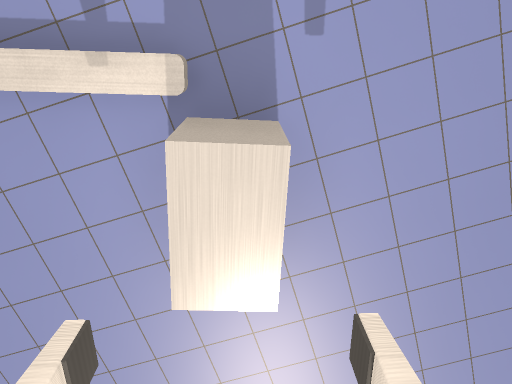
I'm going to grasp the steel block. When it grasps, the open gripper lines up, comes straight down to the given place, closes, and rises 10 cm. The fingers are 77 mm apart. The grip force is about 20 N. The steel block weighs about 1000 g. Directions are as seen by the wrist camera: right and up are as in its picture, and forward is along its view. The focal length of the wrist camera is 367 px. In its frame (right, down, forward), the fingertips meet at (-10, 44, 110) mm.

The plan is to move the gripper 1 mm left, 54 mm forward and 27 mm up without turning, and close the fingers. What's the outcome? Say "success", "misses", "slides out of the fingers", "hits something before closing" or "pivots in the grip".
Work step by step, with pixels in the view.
Open fingertips: (146, 232) and (318, 229)
Their height above the table: 19 mm
Way in: clear.
The fingers overlap it by 30 mm from their tips.
Width at the pads: 41 mm
Once gripped, the pads press on it head-on.
Weight: about 1000 g
Center of mass: (229, 207), 13 mm horizontally from the middle of where it's gripped
The pads can hold that.
Answer: success
